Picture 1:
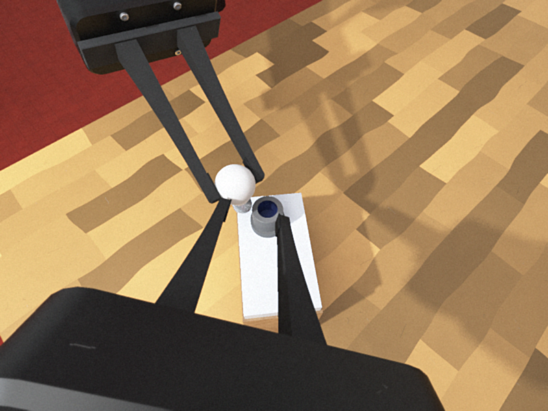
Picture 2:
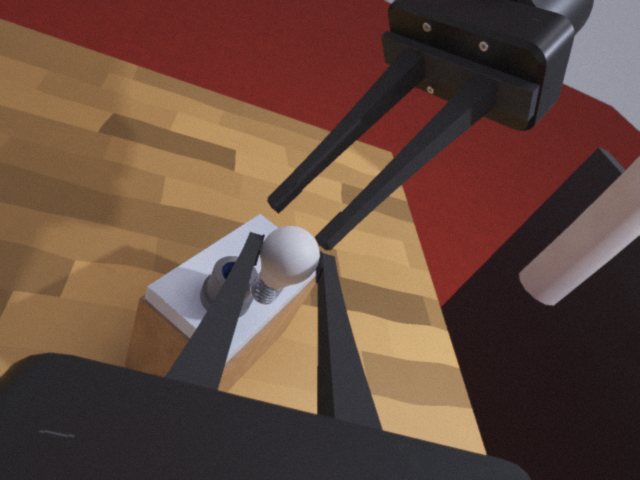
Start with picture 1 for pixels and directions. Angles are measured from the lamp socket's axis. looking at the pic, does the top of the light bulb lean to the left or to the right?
left

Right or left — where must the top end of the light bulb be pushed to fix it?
It must be pushed to the right.

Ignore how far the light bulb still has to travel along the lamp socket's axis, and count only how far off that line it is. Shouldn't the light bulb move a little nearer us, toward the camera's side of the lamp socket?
Yes

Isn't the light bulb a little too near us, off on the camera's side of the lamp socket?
No

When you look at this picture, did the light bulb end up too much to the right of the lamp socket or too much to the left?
left

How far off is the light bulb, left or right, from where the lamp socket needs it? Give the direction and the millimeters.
18 mm left

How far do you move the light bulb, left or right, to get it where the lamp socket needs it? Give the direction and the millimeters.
18 mm right

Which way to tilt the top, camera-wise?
Away from the camera.

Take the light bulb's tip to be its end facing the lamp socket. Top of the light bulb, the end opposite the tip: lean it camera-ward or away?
Away

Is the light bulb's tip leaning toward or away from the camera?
It's leaning away from the camera.
